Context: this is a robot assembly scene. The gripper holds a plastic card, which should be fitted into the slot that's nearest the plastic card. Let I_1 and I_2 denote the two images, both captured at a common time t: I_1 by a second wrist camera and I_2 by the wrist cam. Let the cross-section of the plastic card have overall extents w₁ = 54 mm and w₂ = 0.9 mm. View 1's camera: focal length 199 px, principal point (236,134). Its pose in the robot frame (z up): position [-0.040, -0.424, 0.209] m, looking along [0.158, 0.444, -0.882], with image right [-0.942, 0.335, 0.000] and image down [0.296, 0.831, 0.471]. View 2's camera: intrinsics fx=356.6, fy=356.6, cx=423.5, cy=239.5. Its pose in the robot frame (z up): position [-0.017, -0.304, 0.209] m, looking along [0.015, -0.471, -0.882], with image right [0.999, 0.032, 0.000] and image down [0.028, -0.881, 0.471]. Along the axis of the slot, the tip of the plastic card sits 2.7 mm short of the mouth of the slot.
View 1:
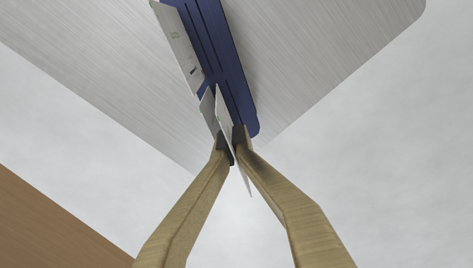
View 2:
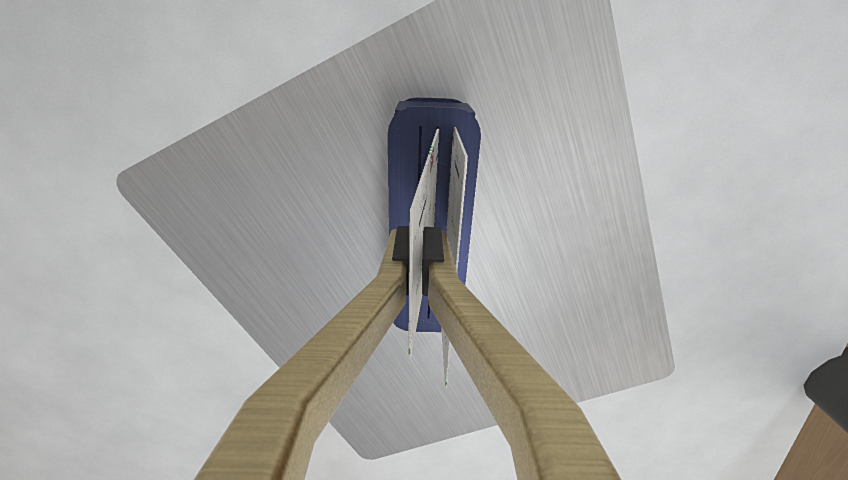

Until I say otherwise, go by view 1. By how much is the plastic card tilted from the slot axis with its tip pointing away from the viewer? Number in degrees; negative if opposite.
5
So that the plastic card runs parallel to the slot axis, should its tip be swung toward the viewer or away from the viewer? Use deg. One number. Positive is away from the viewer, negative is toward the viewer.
-5
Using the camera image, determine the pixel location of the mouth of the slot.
(227,110)
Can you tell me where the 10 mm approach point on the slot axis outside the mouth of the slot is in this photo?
(227,114)
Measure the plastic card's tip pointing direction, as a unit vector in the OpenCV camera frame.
[-0.09, -0.40, 0.91]
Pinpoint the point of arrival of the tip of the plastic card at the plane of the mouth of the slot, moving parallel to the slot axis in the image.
(227,110)
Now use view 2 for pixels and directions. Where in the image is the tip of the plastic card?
(435,184)
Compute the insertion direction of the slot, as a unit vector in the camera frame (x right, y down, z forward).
[0.00, -0.47, 0.88]
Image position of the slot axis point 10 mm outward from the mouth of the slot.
(435,188)
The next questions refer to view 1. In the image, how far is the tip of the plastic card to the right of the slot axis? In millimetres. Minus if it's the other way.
-0.1
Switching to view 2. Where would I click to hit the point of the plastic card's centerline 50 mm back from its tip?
(424,233)
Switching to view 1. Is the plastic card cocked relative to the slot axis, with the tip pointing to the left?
Yes
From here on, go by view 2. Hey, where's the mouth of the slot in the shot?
(435,182)
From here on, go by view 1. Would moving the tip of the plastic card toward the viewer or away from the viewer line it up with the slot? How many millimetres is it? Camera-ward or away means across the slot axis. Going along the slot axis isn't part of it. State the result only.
Away, 0.1 mm
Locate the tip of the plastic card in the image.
(227,111)
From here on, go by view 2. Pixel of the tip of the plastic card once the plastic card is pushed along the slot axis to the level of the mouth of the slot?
(435,182)
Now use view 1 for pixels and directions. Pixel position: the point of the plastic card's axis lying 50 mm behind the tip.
(231,132)
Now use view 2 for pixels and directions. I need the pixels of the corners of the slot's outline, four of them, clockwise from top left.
(436,128), (439,128), (434,228), (431,228)
